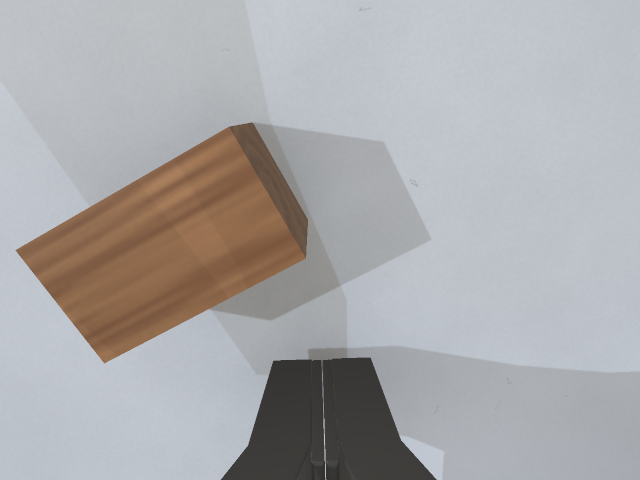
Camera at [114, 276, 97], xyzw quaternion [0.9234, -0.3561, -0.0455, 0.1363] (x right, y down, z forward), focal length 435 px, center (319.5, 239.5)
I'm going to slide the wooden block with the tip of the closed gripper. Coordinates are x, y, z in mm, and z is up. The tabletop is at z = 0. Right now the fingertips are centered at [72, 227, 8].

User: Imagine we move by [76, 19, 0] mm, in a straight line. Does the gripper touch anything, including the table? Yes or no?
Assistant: No

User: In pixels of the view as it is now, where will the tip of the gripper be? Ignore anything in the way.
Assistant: [546, 113]
